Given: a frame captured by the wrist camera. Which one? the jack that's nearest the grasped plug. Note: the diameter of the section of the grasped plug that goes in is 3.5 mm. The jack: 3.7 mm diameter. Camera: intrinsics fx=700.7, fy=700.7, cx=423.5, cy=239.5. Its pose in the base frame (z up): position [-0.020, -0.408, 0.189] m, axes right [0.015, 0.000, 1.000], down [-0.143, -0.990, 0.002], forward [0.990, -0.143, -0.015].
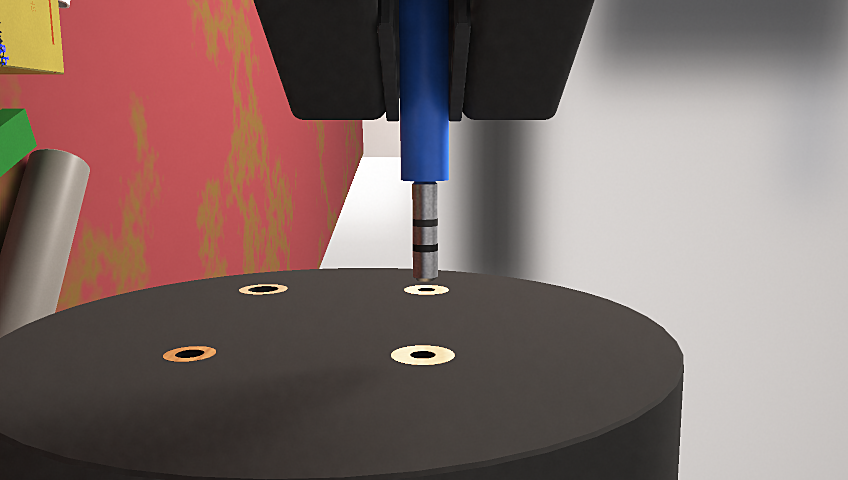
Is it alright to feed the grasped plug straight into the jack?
Yes. It's lined up and straight, so guide it straight in.
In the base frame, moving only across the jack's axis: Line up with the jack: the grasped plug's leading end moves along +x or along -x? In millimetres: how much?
+x, 0.4 mm
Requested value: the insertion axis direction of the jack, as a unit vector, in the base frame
[0.00, -1.00, 0.00]
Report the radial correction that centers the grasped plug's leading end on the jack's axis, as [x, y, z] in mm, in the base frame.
[0.4, 0.0, -0.4]
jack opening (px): (422, 355)
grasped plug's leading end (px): (425, 279)
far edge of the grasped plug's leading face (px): (425, 278)
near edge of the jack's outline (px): (422, 359)
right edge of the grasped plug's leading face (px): (434, 279)
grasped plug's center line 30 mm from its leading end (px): (424, 60)
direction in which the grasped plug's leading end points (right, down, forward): [0.01, 0.99, 0.14]
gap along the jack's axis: 11.0 mm
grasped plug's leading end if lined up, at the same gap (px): (422, 279)
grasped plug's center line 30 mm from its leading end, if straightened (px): (425, 60)
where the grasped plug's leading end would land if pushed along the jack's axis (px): (425, 355)
